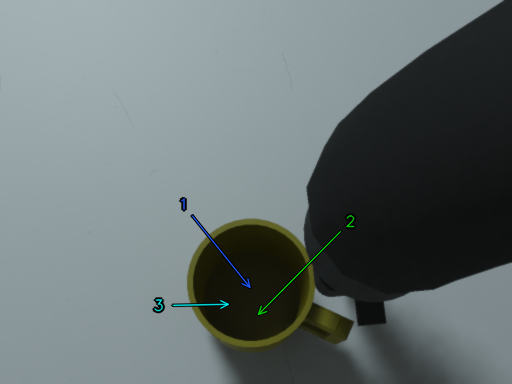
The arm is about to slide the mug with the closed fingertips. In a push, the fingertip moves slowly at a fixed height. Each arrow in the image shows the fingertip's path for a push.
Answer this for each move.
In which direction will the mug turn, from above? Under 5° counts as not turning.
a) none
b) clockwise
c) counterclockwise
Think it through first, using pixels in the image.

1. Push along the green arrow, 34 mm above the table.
Center of mass: (260, 296)
Path: (340, 231) to (258, 314)
Looking along the push, its line passes 7 mm left of the center of mass.
Pushing on the left turns it clockwise.
Answer: b
